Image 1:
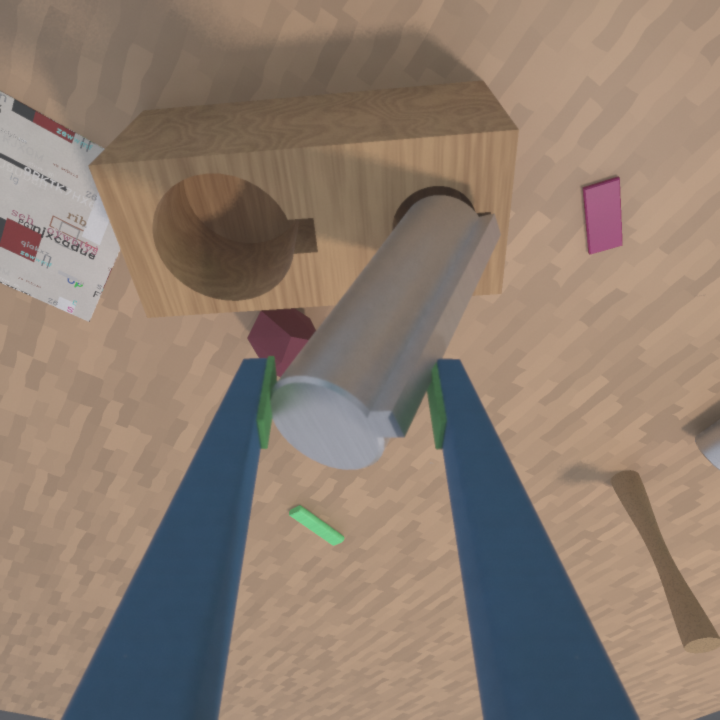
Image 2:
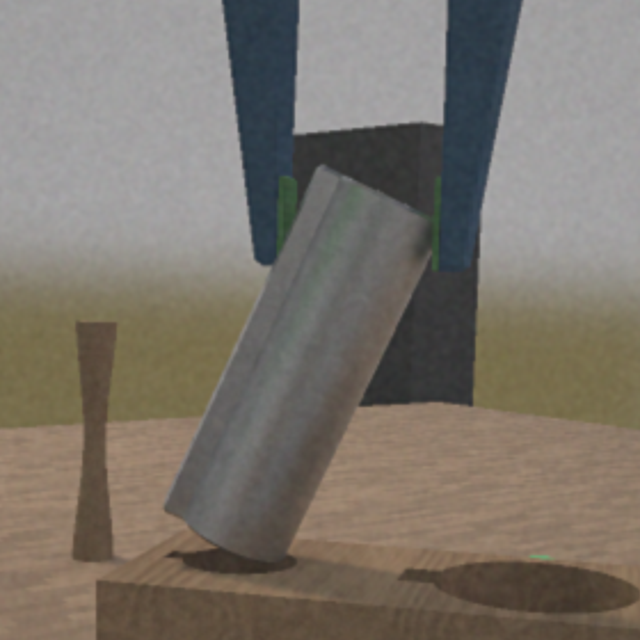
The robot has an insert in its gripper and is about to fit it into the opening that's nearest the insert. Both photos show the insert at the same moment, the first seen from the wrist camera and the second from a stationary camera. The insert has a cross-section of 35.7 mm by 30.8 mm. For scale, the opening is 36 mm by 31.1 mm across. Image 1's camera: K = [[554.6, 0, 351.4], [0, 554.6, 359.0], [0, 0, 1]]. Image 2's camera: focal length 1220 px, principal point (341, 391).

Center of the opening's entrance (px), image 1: (434, 226)
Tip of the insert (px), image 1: (443, 234)
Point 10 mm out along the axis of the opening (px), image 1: (437, 239)
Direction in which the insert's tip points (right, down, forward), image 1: [0.40, -0.62, 0.68]
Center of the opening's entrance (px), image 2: (240, 560)
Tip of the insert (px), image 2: (231, 536)
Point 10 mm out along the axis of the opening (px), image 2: (241, 523)
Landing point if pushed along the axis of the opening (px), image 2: (231, 559)
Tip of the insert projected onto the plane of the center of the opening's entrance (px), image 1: (441, 226)
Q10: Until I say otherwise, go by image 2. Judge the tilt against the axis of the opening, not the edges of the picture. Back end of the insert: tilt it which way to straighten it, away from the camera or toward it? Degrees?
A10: Away from the camera, 7°
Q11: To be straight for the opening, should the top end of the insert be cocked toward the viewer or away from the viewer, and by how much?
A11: Away from the viewer, 7°
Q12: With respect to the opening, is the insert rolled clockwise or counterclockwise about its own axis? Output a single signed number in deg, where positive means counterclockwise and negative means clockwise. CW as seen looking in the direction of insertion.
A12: 20
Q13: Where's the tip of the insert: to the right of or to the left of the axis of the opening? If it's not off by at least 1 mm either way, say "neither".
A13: Left
